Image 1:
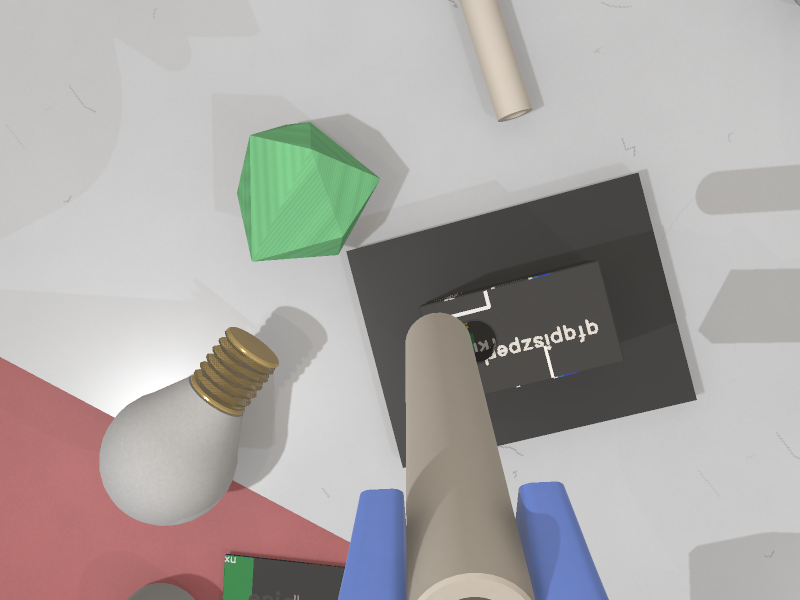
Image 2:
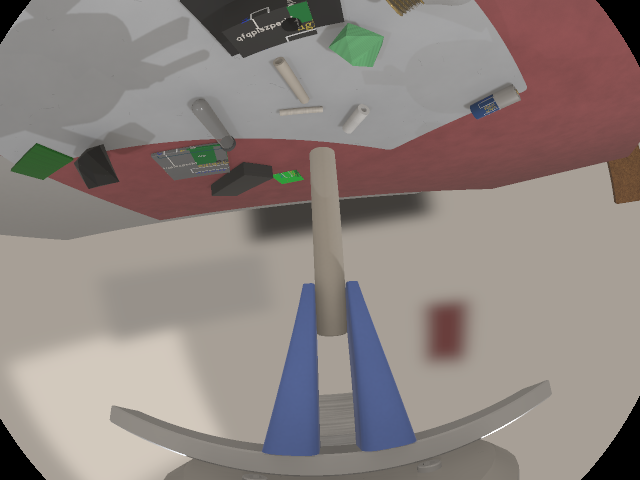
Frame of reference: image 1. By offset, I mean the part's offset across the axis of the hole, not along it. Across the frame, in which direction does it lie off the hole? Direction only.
left

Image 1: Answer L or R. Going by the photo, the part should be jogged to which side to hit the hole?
R

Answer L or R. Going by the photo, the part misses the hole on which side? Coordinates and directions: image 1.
L

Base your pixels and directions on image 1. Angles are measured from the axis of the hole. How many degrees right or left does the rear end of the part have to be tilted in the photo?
7° left.

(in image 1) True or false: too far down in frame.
False

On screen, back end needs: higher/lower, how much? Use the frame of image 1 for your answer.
Higher, 13°

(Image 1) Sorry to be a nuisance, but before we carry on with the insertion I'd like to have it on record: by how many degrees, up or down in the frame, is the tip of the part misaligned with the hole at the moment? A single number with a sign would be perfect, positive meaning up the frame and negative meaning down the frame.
+13°

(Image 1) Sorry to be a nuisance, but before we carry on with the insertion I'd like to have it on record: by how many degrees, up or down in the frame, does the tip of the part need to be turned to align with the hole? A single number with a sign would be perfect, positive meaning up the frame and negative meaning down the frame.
-13°
